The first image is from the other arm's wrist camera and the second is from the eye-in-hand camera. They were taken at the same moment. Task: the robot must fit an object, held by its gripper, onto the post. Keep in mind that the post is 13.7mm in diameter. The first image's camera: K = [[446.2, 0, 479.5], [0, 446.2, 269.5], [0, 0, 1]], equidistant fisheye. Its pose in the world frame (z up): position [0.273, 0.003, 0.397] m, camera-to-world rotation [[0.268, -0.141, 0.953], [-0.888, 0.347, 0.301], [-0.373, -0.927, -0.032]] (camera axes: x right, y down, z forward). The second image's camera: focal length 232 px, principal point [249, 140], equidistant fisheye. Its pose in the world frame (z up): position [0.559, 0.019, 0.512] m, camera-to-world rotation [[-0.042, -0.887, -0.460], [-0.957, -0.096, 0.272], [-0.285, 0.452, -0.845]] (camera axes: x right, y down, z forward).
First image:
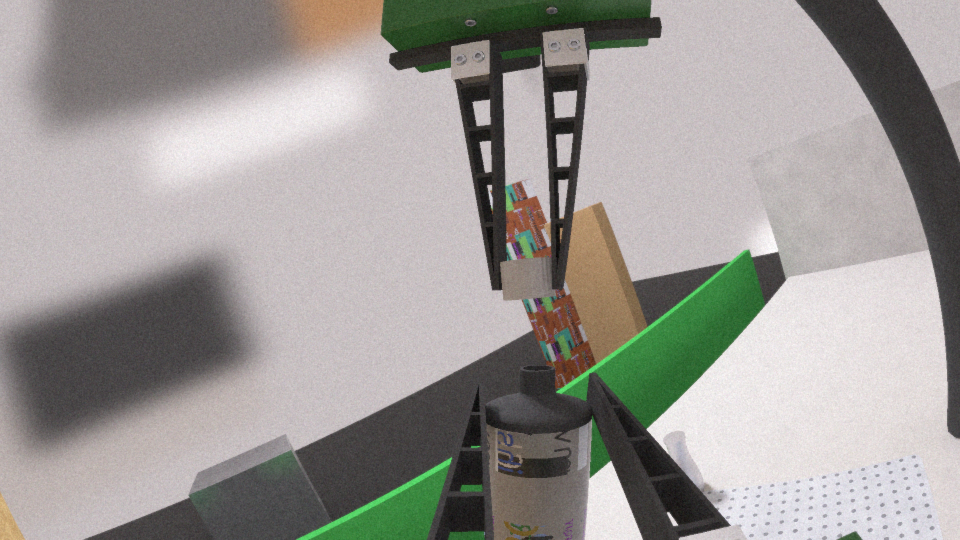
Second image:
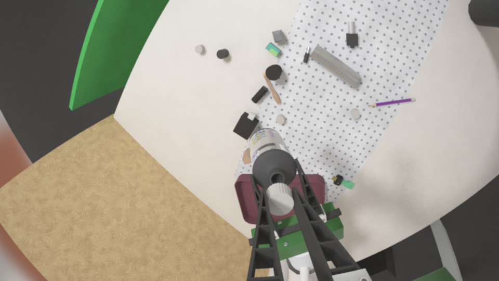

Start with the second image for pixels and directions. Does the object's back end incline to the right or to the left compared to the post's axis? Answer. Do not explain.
Left

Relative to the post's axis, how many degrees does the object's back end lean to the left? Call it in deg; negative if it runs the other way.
4

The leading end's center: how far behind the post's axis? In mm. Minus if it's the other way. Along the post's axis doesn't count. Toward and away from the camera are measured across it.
-2
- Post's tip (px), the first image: [537, 367]
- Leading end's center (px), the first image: [529, 298]
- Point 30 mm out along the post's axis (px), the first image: [537, 290]
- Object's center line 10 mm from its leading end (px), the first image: [527, 272]
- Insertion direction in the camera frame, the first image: [0.01, 1.00, -0.03]
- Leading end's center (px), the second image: [278, 194]
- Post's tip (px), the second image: [277, 179]
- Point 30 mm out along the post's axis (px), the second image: [283, 196]
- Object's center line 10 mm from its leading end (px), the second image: [279, 201]
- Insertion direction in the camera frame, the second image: [-0.04, -0.30, 0.95]
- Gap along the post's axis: 27 mm
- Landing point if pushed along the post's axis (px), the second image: [274, 178]
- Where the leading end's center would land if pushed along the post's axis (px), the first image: [530, 367]
